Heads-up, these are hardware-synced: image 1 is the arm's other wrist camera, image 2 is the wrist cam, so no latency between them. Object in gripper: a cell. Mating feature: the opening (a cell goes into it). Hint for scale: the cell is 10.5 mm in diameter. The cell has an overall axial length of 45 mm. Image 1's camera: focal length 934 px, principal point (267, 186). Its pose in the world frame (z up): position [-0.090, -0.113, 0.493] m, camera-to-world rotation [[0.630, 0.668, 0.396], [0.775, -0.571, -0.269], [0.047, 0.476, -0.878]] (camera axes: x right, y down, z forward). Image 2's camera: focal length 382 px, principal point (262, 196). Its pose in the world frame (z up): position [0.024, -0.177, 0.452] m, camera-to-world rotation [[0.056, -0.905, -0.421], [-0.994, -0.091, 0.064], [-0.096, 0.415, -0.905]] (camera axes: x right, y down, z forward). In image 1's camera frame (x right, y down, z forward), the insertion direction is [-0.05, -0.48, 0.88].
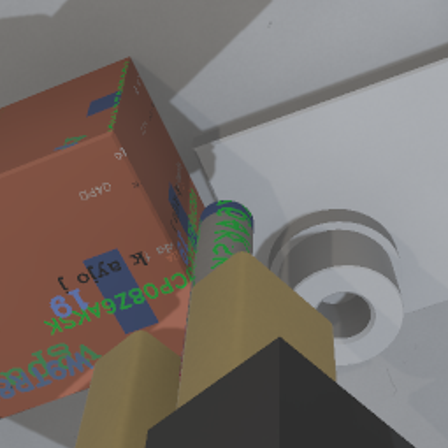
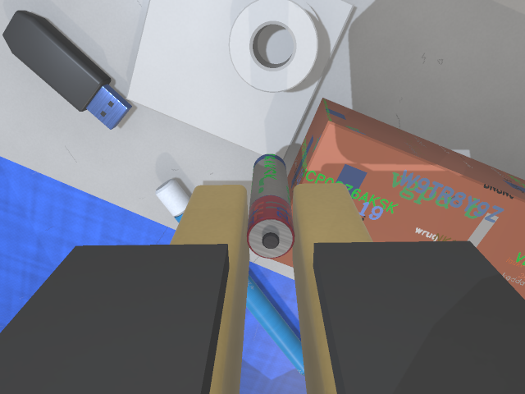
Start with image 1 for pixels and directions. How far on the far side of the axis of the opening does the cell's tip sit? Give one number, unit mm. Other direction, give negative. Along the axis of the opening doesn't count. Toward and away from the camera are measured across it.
-29.5
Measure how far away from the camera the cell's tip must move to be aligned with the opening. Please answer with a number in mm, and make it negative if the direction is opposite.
29.5
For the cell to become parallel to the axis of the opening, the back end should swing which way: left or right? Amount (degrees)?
Right, 4 degrees
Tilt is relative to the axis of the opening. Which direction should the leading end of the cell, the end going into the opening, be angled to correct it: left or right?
left
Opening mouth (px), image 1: (343, 318)
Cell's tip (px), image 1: (226, 221)
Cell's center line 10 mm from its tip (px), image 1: (224, 252)
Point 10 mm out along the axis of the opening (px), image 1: (349, 347)
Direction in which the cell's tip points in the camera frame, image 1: [0.01, -0.53, 0.85]
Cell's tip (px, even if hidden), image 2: (269, 168)
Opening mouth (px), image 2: (272, 46)
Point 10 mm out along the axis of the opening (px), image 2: (270, 49)
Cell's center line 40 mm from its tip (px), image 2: (270, 230)
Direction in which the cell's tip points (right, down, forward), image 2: [0.01, -0.41, 0.91]
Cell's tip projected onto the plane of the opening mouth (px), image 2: (270, 164)
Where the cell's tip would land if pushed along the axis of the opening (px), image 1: (226, 210)
